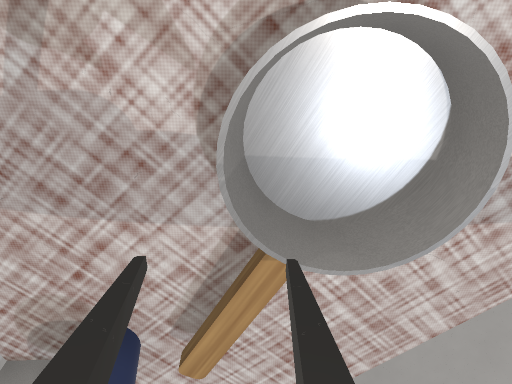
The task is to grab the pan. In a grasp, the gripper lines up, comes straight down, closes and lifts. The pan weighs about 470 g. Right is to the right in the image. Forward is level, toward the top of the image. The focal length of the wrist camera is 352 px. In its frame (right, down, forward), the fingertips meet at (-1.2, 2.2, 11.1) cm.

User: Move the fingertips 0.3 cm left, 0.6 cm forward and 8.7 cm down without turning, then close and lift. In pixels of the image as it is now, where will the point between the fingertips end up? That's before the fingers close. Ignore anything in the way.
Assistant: (225, 141)

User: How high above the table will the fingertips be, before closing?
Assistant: 2.5 cm

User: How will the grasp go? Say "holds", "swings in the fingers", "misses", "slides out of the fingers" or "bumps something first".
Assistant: swings in the fingers

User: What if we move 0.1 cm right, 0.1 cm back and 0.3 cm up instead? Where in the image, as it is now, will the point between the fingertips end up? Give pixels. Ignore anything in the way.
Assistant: (220, 271)

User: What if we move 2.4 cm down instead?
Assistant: (222, 219)

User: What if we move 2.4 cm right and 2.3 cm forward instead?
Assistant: (295, 200)

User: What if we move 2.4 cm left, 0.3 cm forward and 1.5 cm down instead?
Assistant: (151, 227)
